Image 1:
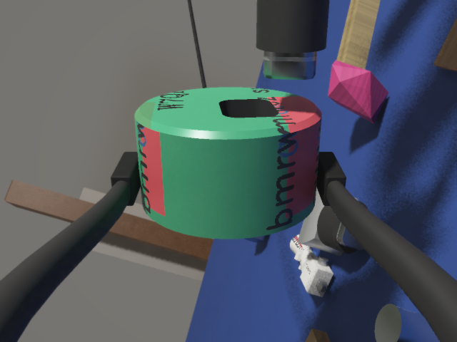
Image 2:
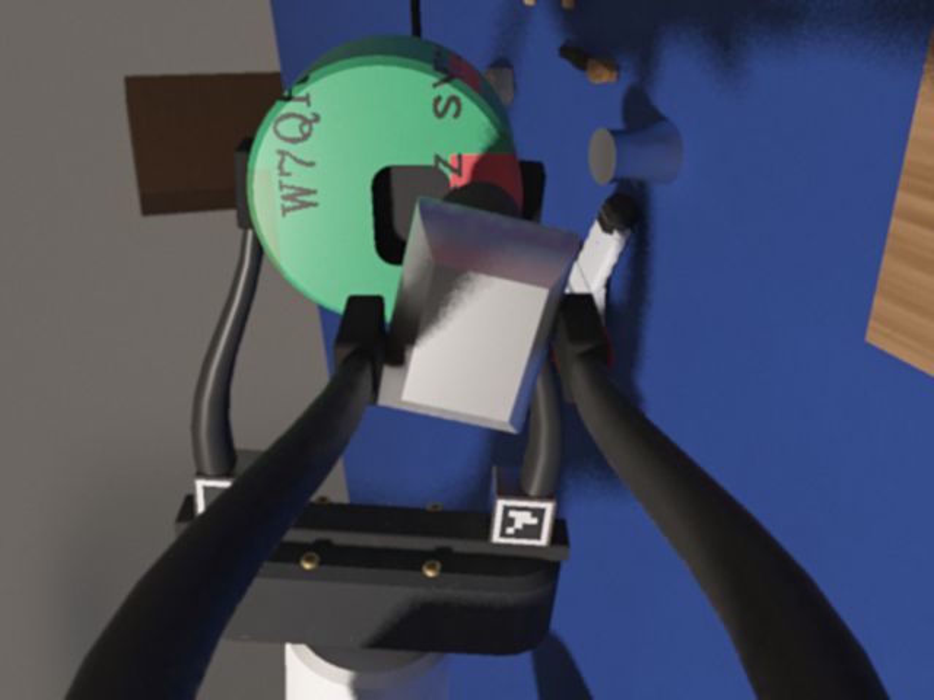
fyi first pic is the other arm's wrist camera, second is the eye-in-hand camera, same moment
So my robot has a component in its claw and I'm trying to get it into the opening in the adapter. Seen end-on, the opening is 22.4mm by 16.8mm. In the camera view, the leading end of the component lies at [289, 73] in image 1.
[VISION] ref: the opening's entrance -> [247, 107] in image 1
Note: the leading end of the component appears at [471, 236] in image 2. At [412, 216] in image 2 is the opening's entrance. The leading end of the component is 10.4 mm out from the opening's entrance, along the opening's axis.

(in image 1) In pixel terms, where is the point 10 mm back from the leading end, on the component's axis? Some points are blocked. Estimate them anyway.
[291, 38]
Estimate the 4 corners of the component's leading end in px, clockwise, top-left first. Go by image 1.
[268, 67], [312, 68], [314, 80], [263, 78]
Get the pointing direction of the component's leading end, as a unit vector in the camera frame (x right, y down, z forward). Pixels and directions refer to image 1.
[0.01, 0.92, 0.38]
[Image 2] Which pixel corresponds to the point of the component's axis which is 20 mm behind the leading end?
[471, 274]
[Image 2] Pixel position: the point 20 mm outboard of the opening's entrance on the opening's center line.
[406, 249]
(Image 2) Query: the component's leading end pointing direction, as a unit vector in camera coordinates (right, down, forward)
[0.00, -0.45, 0.89]
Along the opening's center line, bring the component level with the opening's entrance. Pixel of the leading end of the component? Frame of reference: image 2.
[471, 220]
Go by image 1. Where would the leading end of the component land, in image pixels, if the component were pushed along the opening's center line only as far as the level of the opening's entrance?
[288, 107]
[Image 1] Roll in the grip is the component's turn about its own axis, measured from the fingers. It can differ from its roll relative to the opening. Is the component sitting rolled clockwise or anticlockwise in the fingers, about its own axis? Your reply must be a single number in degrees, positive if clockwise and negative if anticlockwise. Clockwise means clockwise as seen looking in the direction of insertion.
14
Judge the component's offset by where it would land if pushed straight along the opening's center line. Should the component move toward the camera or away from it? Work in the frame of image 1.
toward
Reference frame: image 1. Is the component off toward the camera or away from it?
away
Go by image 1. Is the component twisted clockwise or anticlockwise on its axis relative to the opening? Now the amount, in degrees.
14° clockwise
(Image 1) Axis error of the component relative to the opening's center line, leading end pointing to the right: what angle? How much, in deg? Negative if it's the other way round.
0
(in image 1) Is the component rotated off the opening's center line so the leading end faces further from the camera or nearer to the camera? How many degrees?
0°
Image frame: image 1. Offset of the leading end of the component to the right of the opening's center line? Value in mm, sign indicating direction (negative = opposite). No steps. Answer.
12
